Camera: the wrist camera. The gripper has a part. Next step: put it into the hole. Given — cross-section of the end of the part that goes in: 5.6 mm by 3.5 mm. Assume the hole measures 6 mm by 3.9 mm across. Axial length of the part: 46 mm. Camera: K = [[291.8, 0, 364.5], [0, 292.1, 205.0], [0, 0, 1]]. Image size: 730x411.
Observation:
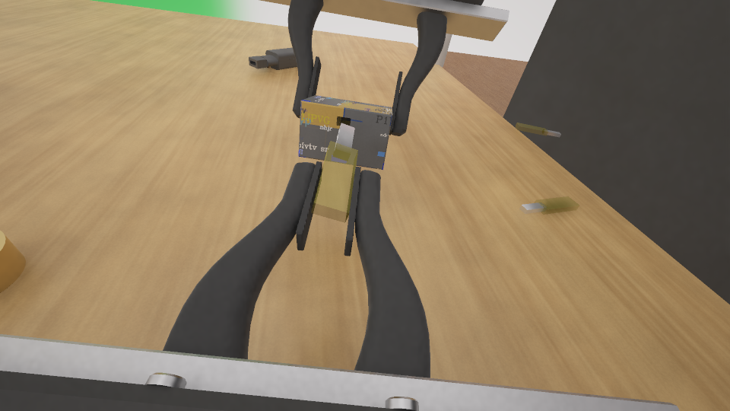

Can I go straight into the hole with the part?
Not yet. Swing the part's tail end 20.0 degrees up in the image, pivoting on its leading end. Twist it 13.7 degrees counterclockwise, as seen from its tail end. Move the part 2.9 mm left and 0.8 mm up in the image. Then slide it straight in.
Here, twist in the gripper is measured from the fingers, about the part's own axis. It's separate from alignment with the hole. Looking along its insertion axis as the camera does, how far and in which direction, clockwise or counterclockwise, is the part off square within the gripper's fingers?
It's 13.7° clockwise off square in the fingers.
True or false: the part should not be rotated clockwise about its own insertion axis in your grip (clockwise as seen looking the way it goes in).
True
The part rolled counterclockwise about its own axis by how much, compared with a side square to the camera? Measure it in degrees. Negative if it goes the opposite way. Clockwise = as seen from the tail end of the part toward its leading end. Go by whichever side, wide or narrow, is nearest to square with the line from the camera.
-8.0
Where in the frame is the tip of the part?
(346, 128)
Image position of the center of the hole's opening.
(343, 121)
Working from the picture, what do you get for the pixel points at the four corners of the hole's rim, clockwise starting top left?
(337, 116), (350, 118), (349, 127), (336, 125)
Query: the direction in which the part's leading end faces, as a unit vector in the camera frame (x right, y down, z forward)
[0.06, -0.71, 0.70]
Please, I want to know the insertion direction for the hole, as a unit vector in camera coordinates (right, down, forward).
[0.07, -0.42, 0.90]
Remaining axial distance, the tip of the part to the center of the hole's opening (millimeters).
Unclear from nearly end-on: probably 8 to 23 mm. A side view would settle it.
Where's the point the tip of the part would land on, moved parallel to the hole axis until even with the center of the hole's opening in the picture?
(350, 123)
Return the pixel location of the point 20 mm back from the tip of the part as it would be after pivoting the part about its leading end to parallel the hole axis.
(339, 140)
